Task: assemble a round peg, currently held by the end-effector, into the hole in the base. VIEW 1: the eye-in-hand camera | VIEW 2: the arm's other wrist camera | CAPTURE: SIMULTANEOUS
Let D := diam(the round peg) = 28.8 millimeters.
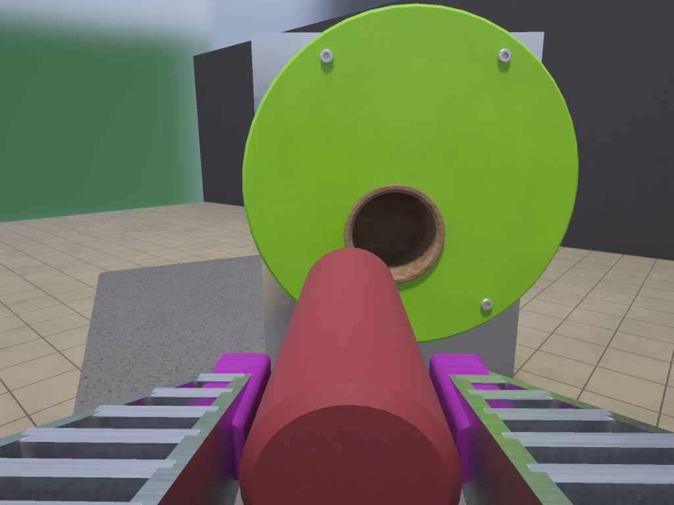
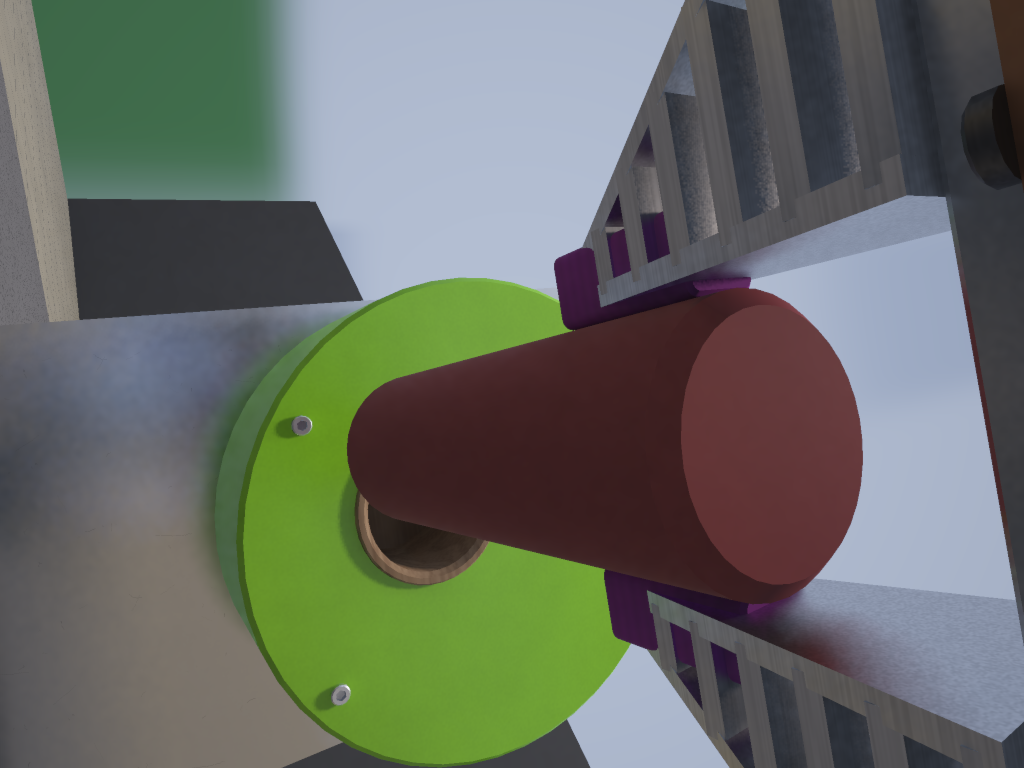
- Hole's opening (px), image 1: x=394, y=235
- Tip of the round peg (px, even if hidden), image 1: x=349, y=290
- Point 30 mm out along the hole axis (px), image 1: x=408, y=254
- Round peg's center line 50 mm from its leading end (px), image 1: x=349, y=362
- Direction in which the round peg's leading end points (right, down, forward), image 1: [0.02, -0.20, 0.98]
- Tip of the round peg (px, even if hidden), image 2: x=414, y=447
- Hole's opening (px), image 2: x=432, y=506
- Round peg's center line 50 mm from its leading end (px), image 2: x=556, y=445
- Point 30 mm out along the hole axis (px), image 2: x=490, y=522
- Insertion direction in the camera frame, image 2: [-0.51, 0.06, 0.86]
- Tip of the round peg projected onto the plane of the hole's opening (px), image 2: x=373, y=443
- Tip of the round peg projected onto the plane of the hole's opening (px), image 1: x=347, y=268
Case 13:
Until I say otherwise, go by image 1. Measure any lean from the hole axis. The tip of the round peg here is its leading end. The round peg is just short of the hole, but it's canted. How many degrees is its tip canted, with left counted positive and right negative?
-2°
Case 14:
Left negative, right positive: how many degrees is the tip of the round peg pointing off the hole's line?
2°
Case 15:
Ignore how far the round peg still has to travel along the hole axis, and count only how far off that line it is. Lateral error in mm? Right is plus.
-17.8 mm
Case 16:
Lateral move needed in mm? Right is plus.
17.8 mm
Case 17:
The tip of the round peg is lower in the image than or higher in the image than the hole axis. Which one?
Lower
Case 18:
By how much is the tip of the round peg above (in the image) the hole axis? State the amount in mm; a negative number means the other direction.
-12.7
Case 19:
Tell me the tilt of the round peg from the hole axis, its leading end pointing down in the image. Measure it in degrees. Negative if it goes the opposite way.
1
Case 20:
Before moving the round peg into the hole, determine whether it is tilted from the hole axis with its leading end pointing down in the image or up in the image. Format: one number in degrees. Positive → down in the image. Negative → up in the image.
1
